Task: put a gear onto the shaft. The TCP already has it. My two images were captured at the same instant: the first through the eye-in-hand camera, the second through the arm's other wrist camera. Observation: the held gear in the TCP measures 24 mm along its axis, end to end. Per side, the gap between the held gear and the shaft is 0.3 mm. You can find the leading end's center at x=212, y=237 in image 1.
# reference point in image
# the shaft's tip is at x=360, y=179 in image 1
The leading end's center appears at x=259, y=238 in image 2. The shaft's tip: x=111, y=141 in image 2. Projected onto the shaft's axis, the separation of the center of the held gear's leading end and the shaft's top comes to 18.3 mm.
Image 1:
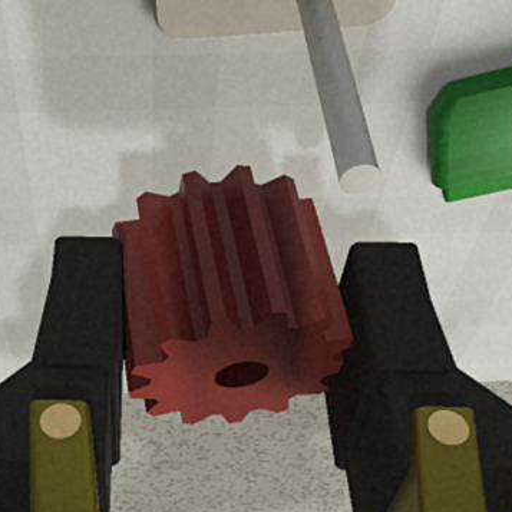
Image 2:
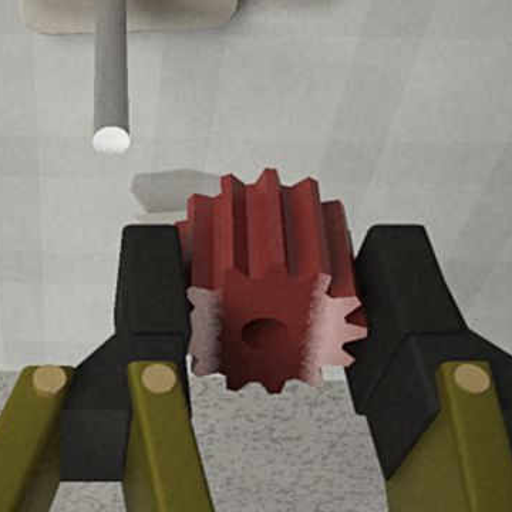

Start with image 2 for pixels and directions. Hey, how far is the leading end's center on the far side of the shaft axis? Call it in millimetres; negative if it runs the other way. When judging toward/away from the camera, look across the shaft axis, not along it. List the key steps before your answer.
Image 2: leading end at x=259, y=238, shaft at x=111, y=141
Image 1: leading end at x=212, y=237, shaft at x=360, y=179
Let g be the gap along the axis, d the offset away from image 2's camera, and s the offset to the right in image 2
s ≈ 25.8 mm
In image 2 it looks 17.9 mm out along the axis: 0.64 g + 0.76 d - 0.1 s = 17.9
In image 1 it looks 2.0 mm out along the axis: 0.73 g - 0.67 d - 0.14 s = 2.0
Solving: g = 18.3 mm, d = 11.5 mm
=> 11.5
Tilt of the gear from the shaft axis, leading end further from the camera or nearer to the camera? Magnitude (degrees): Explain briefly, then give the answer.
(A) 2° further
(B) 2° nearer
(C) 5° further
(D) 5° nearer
Leading end at x=259, y=238
20 mm back along its center line: x=263, y=316
If it were straight, that would be at x=273, y=323
The difference has a component of 7.1 px nearer to the camera
At about 3.67 px/mm, that's 7.1 / 3.67 = 1.9 mm
Its rear end leans asin(1.9 / 20) = 5° that way, so its leading end points further from the camera
=> C
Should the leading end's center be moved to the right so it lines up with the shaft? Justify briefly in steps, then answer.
Leading end at x=259, y=238, shaft at x=111, y=141
Gap along the axis ≈ 18.3 mm
Pushed straight on, it lands at x=248, y=171
Its miss has a component of 134.1 px to the right
Scale that way ≈ 5.19 px/mm
Offset = 134.1 / 5.19 = 25.8 mm
=> No
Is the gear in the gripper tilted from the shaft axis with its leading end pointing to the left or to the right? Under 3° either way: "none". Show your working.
Leading end at x=259, y=238
20 mm back along its center line: x=263, y=316
If it were straight, that would be at x=273, y=323
The difference has a component of 9.5 px to the left
At about 6.14 px/mm, that's 9.5 / 6.14 = 1.5 mm
Its rear end leans asin(1.5 / 20) = 4° that way, so its leading end points to the right
=> Right
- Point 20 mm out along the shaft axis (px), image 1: x=383, y=269
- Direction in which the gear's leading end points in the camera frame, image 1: [-0.13, -0.86, 0.49]
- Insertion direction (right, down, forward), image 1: [-0.04, -0.82, 0.57]
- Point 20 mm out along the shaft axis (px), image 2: x=111, y=214
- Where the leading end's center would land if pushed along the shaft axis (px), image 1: x=203, y=153
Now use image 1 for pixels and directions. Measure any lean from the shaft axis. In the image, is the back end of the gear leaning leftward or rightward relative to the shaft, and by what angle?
Rightward, 4°
